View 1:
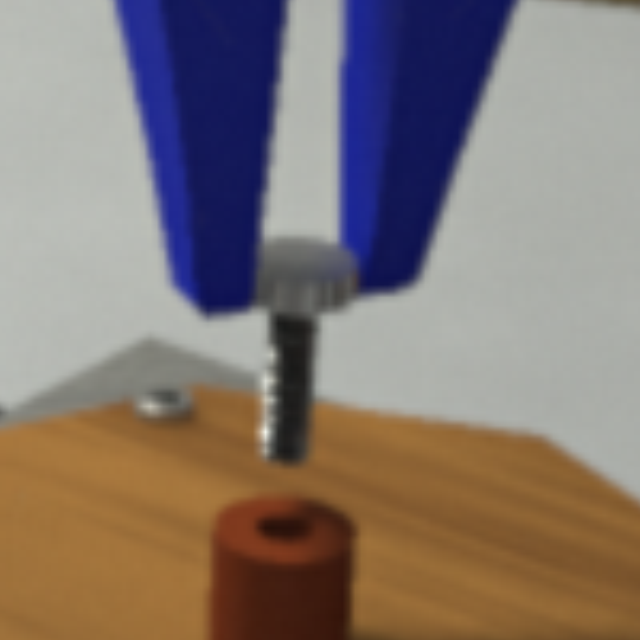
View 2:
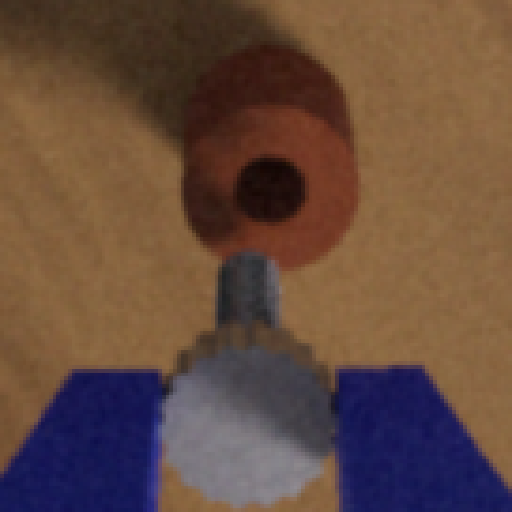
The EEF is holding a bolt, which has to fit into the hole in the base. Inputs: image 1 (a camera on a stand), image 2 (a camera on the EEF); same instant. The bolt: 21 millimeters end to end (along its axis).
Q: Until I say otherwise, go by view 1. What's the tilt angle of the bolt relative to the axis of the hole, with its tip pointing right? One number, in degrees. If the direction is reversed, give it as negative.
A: 0
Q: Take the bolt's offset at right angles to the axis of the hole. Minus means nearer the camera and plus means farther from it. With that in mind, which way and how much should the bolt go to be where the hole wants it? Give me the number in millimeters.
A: -5 mm
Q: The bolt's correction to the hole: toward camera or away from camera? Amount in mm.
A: Toward camera, 5 mm.
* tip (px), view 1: [285, 456]
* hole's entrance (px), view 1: [284, 528]
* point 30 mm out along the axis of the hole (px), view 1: [303, 250]
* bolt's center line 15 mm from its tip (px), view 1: [294, 319]
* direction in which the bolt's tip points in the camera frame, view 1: [-0.02, 0.89, 0.45]
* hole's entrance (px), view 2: [270, 190]
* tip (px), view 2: [247, 278]
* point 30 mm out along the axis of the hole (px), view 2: [276, 387]
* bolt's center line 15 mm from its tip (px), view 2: [248, 378]
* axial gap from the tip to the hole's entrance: 5 mm
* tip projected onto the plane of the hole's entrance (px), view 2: [247, 246]
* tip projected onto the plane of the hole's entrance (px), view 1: [281, 504]
